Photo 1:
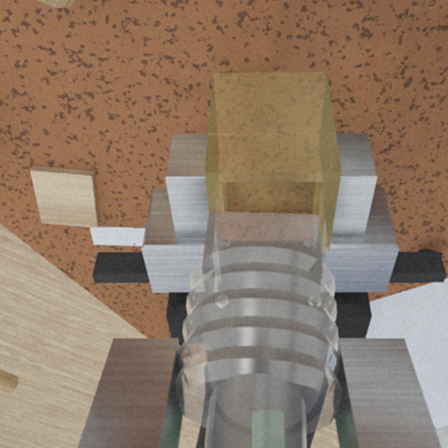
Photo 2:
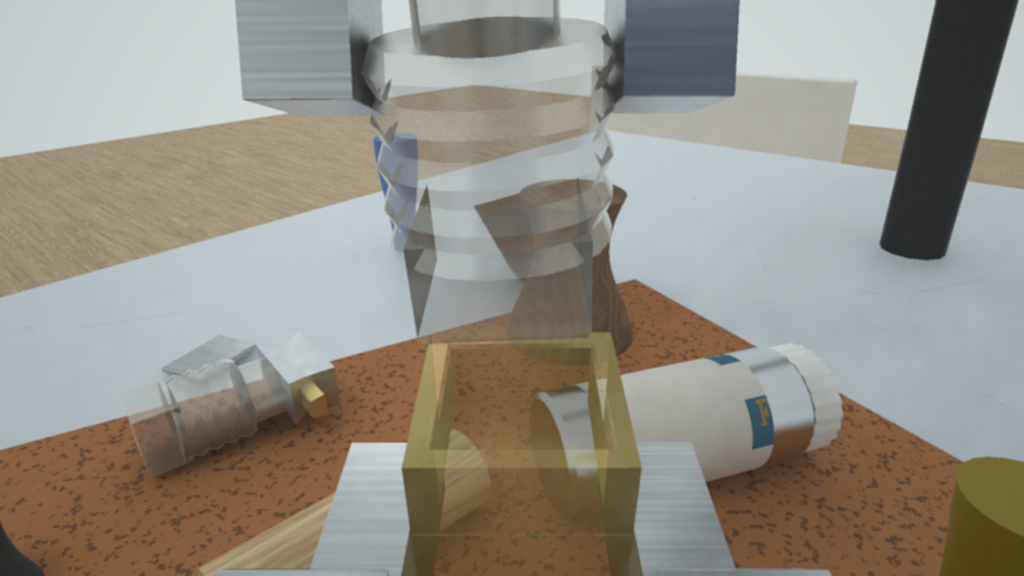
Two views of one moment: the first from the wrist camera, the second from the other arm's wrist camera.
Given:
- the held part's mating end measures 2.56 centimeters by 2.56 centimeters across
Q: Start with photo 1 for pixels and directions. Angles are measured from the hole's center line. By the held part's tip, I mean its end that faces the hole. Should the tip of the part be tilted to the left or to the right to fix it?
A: The tip should be tilted to the left.
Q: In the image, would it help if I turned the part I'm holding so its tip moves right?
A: No
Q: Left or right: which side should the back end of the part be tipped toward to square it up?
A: Right
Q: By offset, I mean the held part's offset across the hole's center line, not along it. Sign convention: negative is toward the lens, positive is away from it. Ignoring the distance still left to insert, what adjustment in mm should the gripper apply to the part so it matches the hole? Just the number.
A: 6.4
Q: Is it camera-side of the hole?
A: Yes.
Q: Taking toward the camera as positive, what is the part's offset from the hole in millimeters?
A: 6.4 mm
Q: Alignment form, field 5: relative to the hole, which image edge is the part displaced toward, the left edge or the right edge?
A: Left edge
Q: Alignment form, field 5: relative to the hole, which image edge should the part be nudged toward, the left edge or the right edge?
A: Right edge
